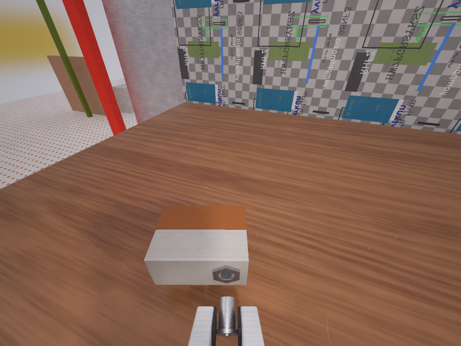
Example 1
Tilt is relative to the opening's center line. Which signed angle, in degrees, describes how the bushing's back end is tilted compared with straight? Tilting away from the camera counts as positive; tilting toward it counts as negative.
+7.9°

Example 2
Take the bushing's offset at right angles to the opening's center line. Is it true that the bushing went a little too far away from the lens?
Yes

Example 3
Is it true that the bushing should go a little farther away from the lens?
No
